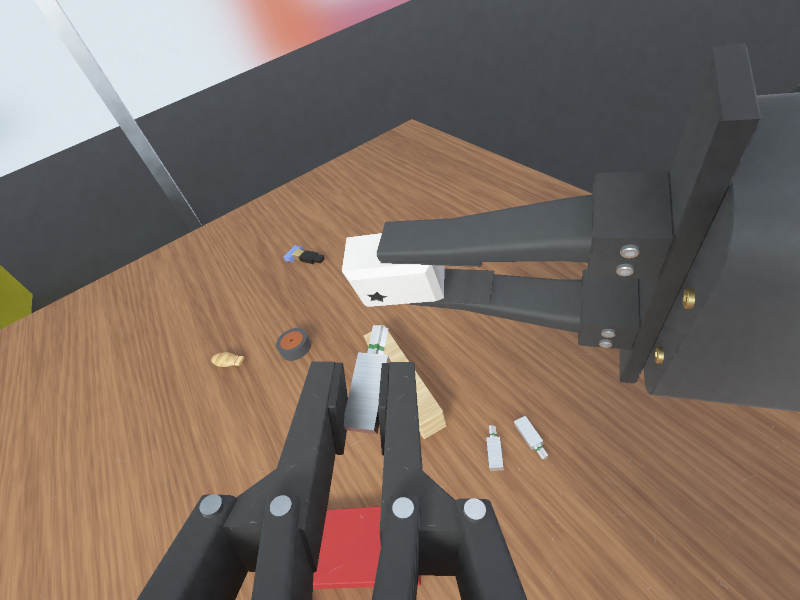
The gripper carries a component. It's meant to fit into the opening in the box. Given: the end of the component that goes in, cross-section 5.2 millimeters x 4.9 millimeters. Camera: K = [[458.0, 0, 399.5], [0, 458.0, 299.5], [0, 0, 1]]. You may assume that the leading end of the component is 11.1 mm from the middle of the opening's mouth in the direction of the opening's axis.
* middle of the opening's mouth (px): (377, 297)
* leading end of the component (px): (380, 327)
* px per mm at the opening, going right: 2.9
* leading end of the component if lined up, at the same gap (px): (374, 326)
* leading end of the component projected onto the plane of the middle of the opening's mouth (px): (383, 298)
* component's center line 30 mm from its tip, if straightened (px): (372, 417)
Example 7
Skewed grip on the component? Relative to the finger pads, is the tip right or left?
right
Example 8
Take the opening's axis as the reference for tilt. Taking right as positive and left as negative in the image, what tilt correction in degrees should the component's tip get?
-6°
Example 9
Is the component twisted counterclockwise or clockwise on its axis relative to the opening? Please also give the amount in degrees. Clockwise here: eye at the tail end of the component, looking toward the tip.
Can't tell exactly from this view: probably between 24° clockwise and 6° counterclockwise. A closer look or another angle would help.
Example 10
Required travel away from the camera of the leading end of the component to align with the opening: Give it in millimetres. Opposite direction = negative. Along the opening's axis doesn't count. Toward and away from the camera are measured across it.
-0.7
